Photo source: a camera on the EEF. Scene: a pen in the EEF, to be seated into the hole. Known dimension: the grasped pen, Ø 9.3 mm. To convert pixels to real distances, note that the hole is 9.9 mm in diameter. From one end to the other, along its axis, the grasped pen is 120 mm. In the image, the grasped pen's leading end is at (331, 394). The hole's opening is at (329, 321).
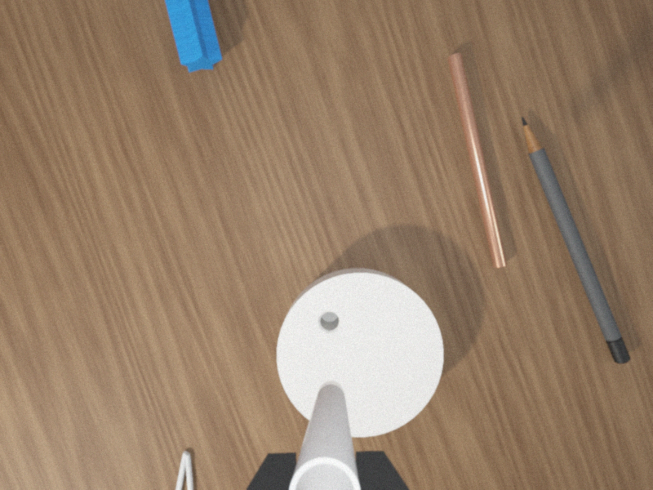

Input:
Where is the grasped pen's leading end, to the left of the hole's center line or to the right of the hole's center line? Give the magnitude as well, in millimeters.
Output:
Left, 0.1 mm
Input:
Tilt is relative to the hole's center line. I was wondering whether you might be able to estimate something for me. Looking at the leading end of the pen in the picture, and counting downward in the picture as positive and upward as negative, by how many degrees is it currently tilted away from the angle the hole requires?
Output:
+14.4°
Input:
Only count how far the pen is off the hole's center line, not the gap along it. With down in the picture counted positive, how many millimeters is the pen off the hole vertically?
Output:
8.6 mm
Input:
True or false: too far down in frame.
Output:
True
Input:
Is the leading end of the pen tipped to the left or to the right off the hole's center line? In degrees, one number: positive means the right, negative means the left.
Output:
1.1
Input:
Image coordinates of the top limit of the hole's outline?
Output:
(329, 311)
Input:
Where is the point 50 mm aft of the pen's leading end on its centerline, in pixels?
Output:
(329, 422)
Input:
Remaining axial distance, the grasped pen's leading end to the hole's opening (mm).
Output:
Unclear from nearly end-on: about 65 to 89 mm. A side view would help.
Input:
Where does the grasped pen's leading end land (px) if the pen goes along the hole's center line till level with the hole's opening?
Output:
(329, 338)
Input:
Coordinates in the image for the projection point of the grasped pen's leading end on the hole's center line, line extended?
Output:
(331, 369)
